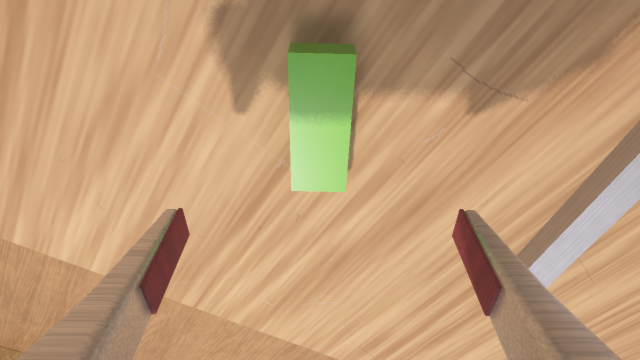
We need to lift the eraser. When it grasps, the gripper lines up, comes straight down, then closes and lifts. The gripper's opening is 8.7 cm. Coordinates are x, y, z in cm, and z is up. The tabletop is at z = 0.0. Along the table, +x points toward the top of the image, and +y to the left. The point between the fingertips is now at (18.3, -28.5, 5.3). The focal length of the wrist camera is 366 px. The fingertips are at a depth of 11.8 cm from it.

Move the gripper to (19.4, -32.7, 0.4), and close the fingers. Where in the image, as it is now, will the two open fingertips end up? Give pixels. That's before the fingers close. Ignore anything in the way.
(317, 123) and (526, 124)

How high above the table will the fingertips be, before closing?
0.4 cm

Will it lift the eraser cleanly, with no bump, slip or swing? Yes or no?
No

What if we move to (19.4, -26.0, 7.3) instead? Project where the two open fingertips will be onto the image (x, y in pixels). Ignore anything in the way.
(59, 240) and (391, 242)

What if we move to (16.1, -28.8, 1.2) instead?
(231, 196) and (424, 197)
